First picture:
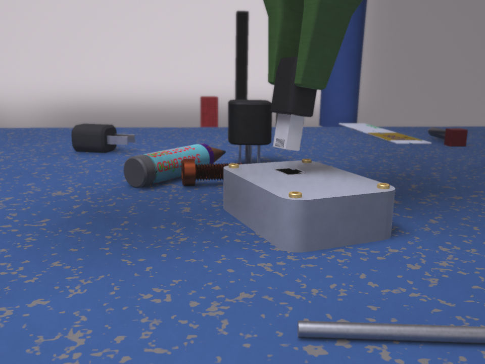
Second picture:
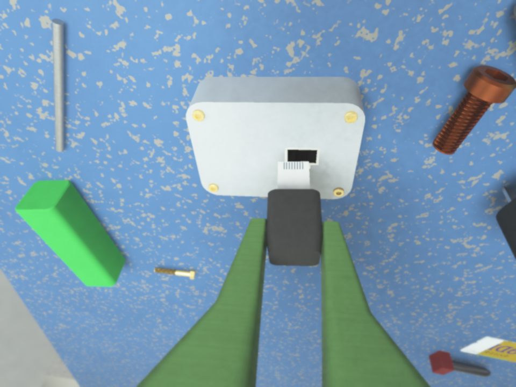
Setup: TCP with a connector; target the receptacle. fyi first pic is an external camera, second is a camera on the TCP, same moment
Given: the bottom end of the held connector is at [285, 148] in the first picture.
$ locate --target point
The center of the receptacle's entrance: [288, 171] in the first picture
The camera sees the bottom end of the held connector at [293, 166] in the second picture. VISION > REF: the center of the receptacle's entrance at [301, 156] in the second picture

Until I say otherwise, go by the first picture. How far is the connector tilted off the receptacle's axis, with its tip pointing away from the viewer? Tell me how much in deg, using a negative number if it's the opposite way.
-6.6
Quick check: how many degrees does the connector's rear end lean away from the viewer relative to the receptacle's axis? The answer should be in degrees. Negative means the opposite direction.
+6.6
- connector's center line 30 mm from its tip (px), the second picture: [294, 235]
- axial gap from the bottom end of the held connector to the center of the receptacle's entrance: 11 mm
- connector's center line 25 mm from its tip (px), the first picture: [294, 91]
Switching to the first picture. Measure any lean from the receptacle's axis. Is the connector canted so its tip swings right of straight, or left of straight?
Left
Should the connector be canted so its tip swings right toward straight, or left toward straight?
Right
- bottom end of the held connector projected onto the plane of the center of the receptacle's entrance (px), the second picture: [293, 148]
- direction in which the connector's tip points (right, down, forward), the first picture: [-0.14, 0.98, 0.12]
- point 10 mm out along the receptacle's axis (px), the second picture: [301, 172]
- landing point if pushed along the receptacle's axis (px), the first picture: [284, 173]
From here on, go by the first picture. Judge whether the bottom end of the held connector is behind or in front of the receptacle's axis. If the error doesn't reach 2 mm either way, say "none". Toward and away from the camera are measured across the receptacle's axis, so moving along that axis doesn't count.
in front
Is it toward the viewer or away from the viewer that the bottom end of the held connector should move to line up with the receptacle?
away
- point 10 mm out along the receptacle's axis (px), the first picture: [289, 149]
